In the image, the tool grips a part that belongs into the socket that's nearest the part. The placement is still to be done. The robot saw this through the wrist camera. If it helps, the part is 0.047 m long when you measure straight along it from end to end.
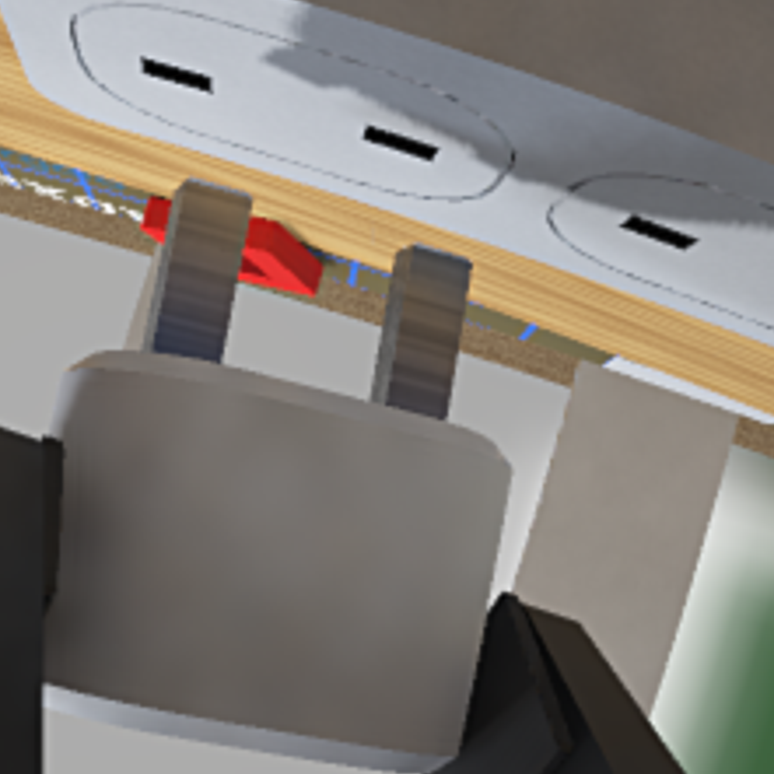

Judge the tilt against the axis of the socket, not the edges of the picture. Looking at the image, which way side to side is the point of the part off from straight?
Left
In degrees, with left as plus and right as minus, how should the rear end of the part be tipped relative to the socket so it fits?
+7°
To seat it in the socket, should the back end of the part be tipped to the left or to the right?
left
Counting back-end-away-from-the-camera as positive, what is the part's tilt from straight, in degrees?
-2 degrees
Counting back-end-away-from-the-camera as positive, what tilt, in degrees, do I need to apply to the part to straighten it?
2 degrees
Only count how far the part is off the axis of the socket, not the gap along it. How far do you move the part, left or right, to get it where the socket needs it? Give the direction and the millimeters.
6.6 mm left
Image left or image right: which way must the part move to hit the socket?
Image left
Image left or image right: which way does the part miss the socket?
Image right
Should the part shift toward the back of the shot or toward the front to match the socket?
Toward the back
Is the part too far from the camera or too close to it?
Too close to the camera, by 2.2 mm.
